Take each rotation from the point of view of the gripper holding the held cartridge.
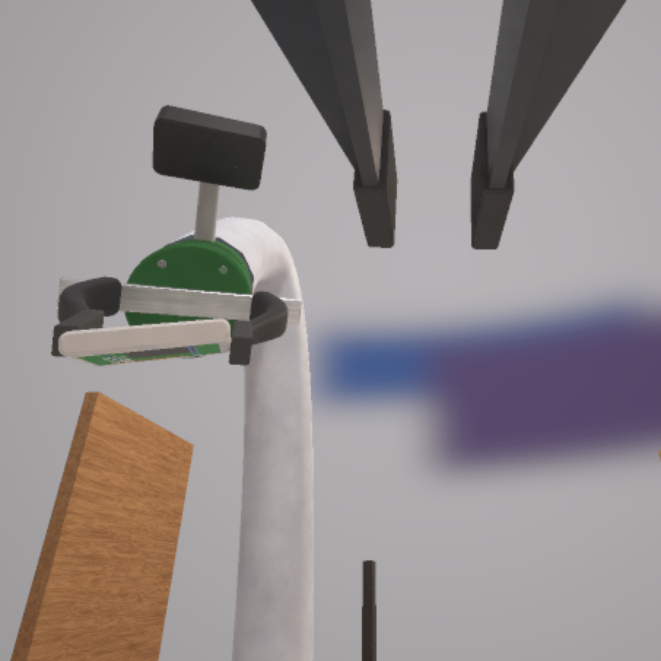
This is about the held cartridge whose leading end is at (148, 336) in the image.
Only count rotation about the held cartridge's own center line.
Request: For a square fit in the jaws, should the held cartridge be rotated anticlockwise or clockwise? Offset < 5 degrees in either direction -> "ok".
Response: Anticlockwise

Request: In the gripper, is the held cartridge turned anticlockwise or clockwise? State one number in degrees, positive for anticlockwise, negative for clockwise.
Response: -10

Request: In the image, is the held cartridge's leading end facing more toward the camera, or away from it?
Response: Toward
